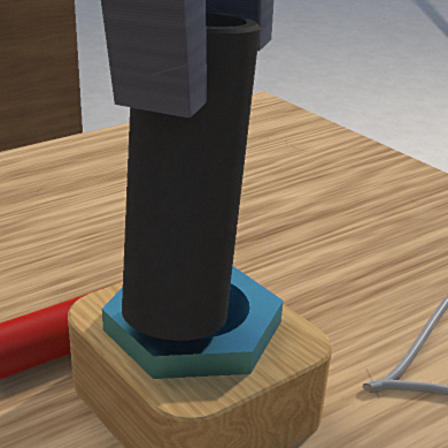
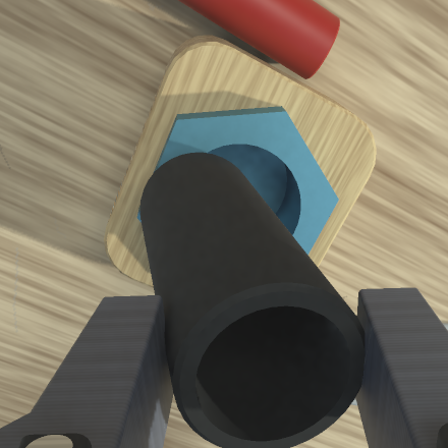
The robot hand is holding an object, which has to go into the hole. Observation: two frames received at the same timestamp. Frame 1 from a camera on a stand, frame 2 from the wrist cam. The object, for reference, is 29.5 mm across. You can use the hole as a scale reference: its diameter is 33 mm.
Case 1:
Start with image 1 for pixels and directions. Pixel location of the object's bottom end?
(174, 312)
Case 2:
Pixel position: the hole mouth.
(193, 304)
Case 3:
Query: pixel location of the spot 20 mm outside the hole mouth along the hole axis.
(194, 245)
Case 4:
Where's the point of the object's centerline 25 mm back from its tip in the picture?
(180, 230)
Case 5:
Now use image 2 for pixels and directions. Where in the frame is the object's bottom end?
(198, 211)
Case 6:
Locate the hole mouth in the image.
(239, 208)
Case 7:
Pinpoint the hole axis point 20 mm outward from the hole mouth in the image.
(245, 234)
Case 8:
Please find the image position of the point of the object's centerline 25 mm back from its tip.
(214, 246)
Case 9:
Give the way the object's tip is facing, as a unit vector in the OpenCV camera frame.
[-0.24, -0.50, 0.83]
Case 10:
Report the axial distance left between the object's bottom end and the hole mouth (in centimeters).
0.35
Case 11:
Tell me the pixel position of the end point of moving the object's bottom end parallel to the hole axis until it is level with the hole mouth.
(198, 207)
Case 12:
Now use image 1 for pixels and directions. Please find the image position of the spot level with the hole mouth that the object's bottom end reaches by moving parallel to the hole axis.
(174, 322)
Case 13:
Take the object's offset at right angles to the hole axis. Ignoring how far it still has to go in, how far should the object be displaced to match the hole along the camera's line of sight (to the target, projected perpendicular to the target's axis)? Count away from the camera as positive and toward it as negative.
+9.2 mm
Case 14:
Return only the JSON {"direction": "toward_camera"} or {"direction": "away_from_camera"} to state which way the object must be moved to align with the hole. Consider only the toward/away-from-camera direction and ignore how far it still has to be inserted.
{"direction": "away_from_camera"}
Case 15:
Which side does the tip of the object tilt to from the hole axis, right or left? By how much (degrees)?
3° left
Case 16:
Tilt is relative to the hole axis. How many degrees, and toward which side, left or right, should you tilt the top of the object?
3 degrees, left
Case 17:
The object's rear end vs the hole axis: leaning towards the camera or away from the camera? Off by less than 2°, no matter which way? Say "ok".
away
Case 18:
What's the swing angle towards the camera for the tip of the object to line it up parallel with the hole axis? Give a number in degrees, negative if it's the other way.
-6
